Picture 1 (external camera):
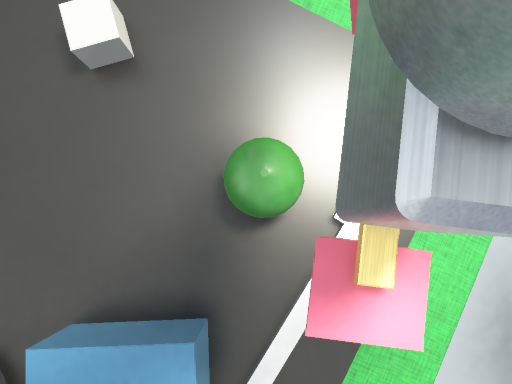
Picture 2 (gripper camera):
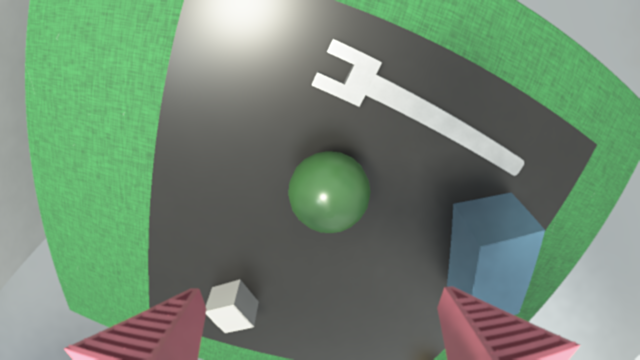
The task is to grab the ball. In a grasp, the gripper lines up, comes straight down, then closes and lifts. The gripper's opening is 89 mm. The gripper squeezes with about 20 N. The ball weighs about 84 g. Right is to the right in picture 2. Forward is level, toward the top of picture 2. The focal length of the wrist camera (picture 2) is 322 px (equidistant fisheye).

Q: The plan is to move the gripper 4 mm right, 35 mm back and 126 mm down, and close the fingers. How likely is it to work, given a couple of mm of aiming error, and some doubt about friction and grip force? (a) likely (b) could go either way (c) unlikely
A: b

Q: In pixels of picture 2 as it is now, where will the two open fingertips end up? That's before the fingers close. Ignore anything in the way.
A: [267, 203] and [386, 202]

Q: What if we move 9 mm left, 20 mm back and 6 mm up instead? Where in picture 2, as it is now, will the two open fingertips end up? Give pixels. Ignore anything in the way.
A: [192, 339] and [411, 342]

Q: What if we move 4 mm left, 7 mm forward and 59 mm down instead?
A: [225, 201] and [401, 200]
